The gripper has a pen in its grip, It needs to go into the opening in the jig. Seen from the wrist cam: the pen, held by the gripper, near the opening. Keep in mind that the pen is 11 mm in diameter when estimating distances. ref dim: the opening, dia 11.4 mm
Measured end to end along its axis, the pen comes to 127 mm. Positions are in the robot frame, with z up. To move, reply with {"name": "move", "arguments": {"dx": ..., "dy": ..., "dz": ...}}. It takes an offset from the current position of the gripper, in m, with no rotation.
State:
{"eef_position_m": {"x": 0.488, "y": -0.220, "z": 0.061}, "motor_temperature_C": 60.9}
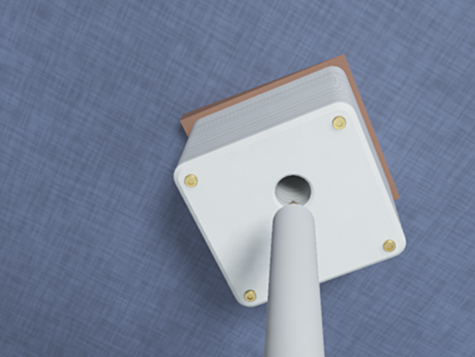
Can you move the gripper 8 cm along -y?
{"name": "move", "arguments": {"dx": 0.000, "dy": -0.080, "dz": 0.000}}
